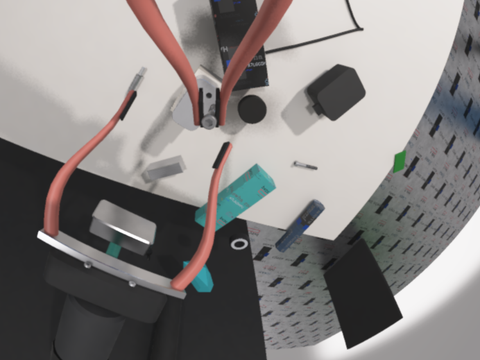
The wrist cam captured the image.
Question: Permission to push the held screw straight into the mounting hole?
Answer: No. Tilt the held screw's tail end 5° right and 4° down in the image, pivoting on its tip. Move the held screw 3.4 mm left and 2.1 mm down in the image. Then slide it straight in.
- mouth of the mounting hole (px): (208, 95)
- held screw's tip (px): (213, 107)
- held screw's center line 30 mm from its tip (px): (210, 118)
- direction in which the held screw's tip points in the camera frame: [0.08, -0.46, 0.89]
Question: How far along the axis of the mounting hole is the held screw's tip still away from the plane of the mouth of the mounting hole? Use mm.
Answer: Can't tell exactly from nearly end-on: about 27 to 48 mm. A side view would help.
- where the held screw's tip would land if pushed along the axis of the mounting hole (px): (212, 93)
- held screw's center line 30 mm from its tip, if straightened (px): (214, 122)
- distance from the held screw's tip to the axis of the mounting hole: 4.0 mm
